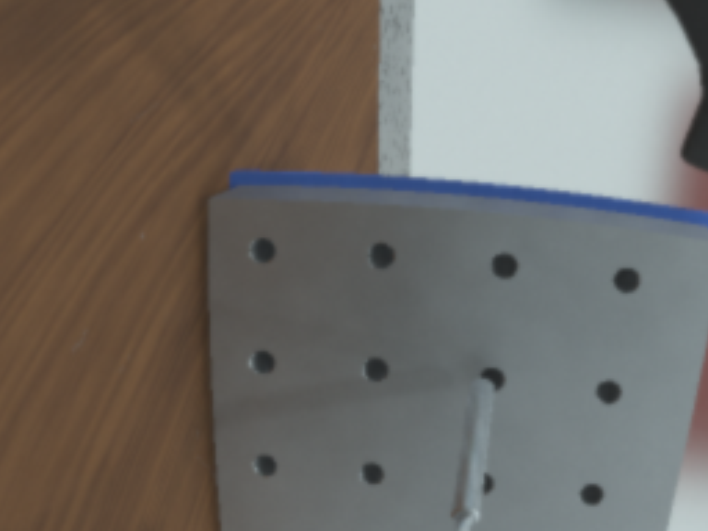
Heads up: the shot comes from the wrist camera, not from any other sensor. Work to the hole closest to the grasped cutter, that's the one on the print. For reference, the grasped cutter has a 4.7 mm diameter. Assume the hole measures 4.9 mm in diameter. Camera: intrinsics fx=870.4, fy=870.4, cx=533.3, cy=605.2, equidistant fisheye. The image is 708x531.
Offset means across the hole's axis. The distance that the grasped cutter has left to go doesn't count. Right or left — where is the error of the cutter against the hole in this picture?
Left
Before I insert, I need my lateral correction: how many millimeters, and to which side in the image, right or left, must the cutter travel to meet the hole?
1.7 mm, right
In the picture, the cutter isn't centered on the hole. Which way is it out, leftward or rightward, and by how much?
Leftward, 1.7 mm
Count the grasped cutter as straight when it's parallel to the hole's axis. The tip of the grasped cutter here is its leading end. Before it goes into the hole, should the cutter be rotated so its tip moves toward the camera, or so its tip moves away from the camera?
It should be rotated so its tip moves away from the camera.
